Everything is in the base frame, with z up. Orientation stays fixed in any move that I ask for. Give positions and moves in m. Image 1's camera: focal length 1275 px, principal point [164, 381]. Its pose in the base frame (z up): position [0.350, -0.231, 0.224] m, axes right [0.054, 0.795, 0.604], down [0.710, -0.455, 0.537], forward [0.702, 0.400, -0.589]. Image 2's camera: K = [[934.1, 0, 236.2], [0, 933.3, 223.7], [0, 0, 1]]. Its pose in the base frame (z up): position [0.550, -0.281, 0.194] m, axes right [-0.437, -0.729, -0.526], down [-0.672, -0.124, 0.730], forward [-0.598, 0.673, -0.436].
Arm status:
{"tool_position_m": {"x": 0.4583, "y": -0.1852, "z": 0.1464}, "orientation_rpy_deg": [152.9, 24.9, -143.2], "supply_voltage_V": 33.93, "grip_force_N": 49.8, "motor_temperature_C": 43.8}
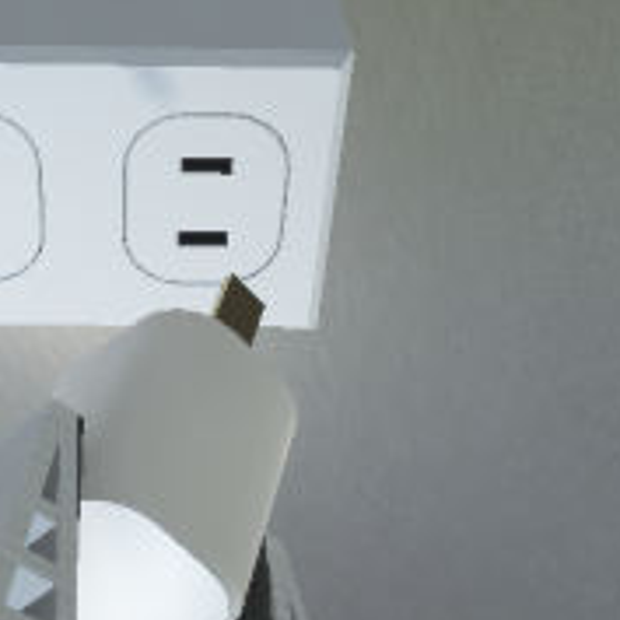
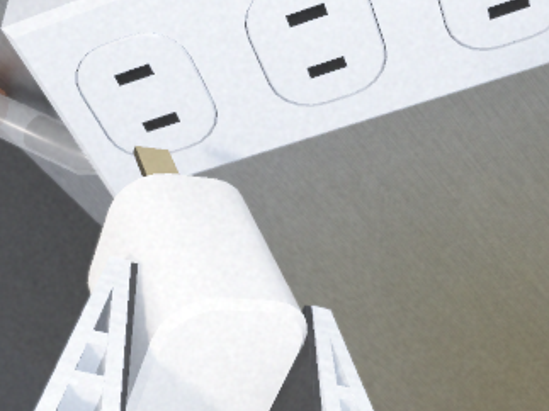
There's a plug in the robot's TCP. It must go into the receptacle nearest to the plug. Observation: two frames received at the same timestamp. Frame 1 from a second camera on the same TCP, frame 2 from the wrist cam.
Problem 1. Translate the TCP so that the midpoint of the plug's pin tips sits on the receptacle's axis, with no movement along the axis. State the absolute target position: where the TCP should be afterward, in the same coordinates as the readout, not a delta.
{"x": 0.4575, "y": -0.1851, "z": 0.1464}

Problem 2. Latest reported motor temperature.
43.8 C
